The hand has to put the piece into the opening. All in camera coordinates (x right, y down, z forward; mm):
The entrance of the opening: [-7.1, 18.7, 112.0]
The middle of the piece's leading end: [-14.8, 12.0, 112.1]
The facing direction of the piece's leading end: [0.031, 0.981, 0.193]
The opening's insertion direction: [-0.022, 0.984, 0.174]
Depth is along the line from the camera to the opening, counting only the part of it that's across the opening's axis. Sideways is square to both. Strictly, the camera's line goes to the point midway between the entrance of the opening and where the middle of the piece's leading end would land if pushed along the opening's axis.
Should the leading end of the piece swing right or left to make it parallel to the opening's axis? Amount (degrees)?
Left, 3°
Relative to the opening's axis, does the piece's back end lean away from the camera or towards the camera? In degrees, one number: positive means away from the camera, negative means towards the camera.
-1
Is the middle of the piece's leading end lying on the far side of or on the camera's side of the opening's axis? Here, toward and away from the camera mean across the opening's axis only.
Far side
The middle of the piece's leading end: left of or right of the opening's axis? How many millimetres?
Left, 7.7 mm
